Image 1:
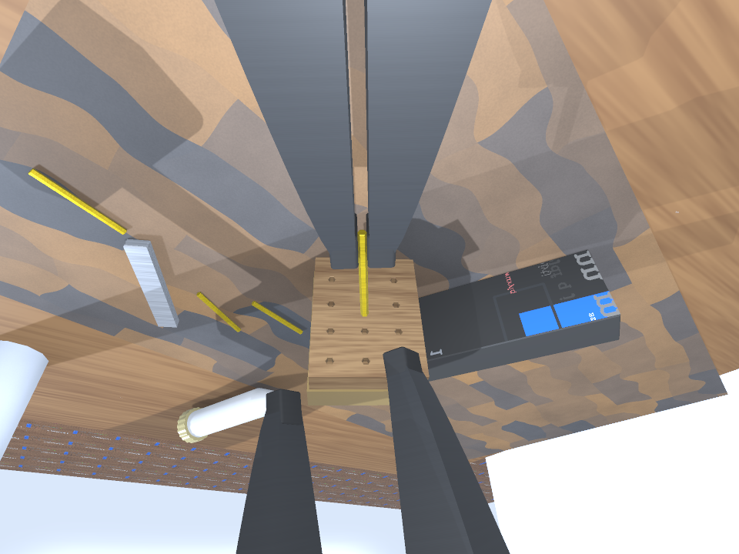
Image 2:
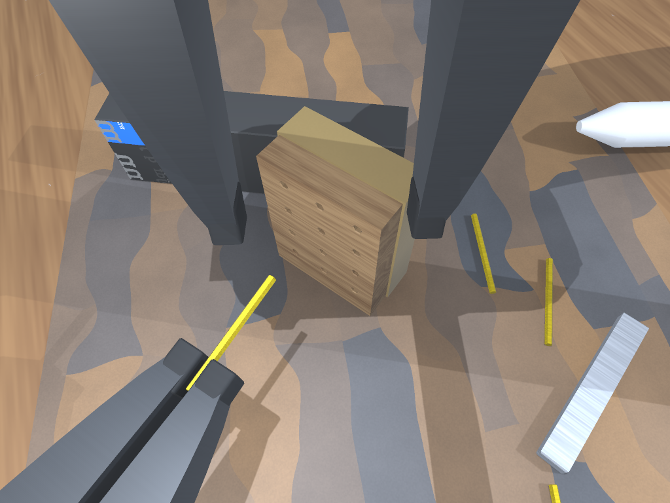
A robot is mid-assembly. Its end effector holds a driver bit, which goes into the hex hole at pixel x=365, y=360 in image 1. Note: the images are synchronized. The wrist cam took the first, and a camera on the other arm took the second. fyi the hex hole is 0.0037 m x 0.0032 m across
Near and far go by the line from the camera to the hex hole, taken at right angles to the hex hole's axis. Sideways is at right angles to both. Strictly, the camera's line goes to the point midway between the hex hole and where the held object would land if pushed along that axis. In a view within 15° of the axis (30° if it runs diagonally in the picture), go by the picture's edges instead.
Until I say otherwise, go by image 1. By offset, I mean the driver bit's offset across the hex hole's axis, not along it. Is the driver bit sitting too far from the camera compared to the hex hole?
Yes
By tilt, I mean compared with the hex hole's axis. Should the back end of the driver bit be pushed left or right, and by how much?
Right, 5°
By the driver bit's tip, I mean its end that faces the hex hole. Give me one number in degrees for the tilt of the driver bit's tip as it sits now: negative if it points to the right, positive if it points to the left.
-5°
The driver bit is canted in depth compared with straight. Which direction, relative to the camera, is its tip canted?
Toward the camera
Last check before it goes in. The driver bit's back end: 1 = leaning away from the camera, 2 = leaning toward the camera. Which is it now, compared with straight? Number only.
1
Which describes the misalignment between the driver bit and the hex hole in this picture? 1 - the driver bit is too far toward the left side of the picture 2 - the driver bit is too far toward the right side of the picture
1
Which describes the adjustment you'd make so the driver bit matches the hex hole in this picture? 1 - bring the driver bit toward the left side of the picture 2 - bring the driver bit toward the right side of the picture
2
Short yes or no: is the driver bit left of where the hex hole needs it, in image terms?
Yes
